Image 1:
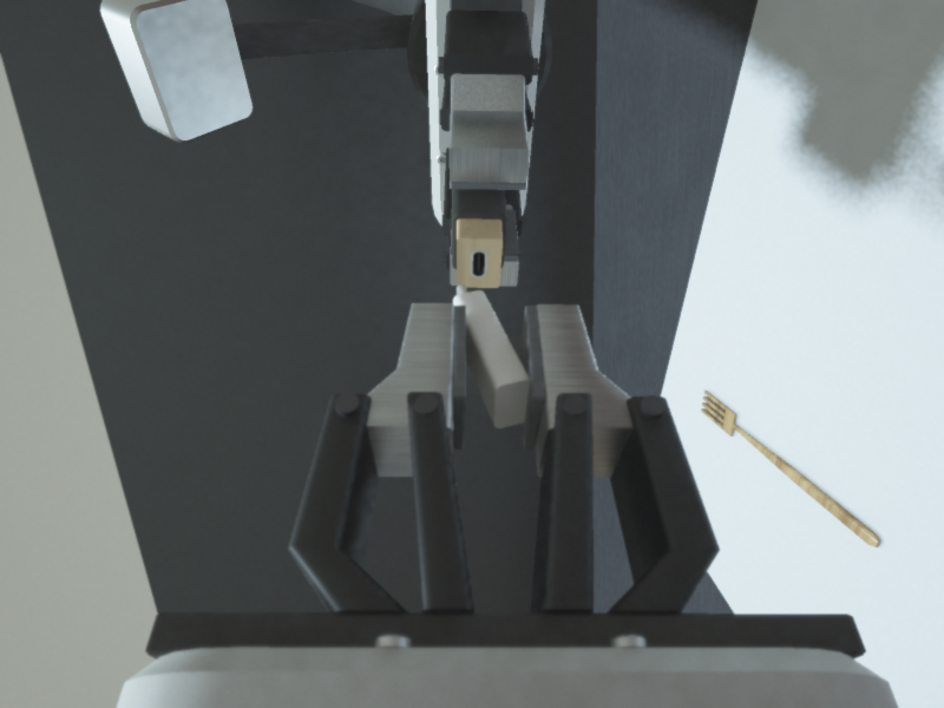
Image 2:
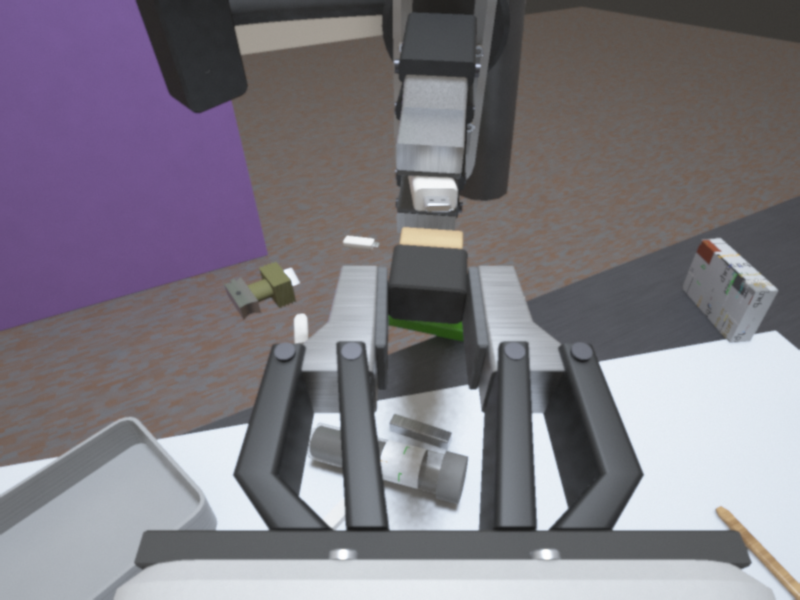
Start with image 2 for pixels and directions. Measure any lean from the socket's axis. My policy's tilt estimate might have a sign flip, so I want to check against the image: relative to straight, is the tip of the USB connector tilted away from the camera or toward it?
The tip is tilted toward the camera.
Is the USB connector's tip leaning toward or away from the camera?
It's leaning toward the camera.
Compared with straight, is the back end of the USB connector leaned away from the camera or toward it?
Away from the camera
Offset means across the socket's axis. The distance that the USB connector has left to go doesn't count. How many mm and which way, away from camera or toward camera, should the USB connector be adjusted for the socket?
4.8 mm away from the camera.
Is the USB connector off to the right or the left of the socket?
It's off to the right.
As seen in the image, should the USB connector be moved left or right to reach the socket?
Left
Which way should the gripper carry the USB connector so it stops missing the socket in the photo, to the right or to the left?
It should carry it to the left.
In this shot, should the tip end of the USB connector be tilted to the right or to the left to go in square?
It should be tilted to the left.
